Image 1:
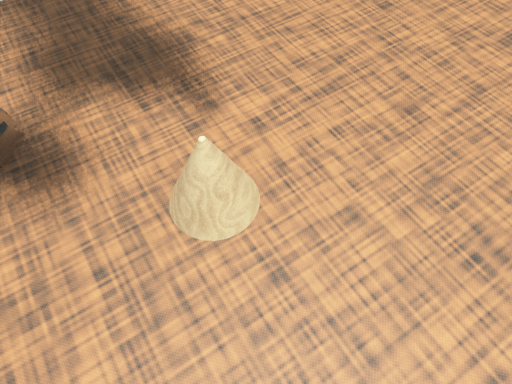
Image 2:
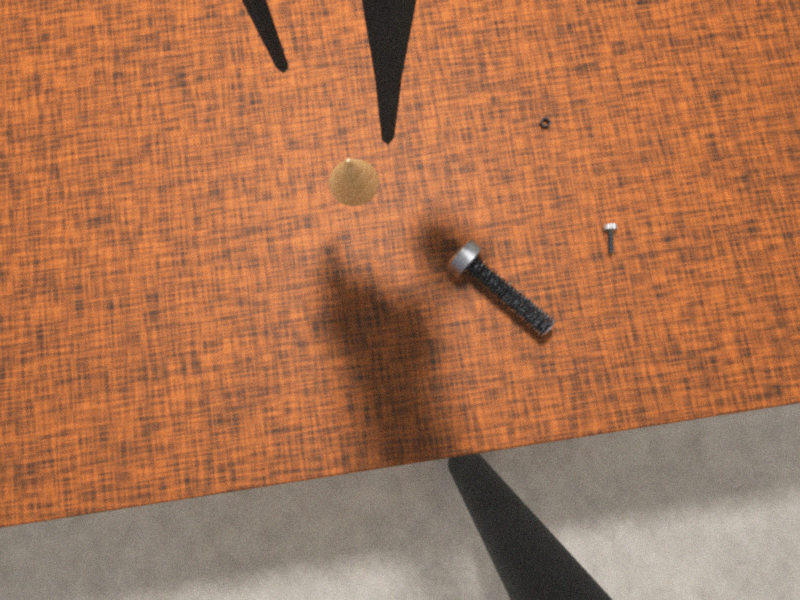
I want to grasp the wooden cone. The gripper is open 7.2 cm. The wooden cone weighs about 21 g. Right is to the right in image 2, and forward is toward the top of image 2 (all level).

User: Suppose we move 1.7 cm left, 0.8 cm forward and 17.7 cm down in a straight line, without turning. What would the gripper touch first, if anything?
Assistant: Nothing
